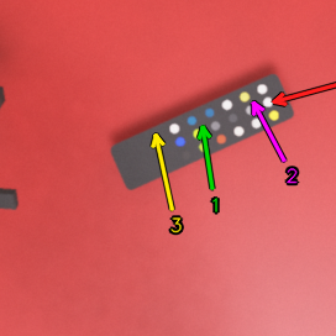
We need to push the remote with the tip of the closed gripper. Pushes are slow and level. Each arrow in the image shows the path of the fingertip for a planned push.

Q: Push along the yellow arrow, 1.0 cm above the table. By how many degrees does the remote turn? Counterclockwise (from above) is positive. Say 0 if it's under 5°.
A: -25
